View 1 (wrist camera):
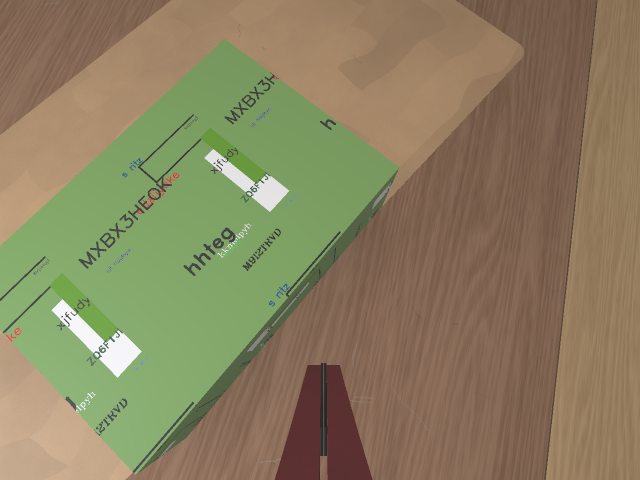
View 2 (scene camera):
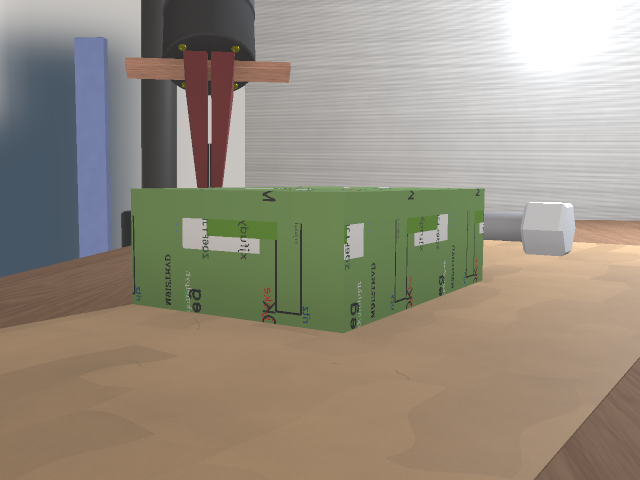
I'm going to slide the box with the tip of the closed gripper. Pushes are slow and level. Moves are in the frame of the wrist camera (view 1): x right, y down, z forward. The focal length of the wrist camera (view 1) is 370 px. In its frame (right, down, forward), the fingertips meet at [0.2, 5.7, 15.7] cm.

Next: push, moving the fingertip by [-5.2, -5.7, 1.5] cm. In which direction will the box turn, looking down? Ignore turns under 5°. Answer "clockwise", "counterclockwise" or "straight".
straight

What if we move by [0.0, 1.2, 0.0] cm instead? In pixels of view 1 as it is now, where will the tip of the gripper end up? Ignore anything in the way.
[323, 402]

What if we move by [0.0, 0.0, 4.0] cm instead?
[322, 347]

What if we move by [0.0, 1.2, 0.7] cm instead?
[323, 397]

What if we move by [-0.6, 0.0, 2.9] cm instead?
[311, 354]
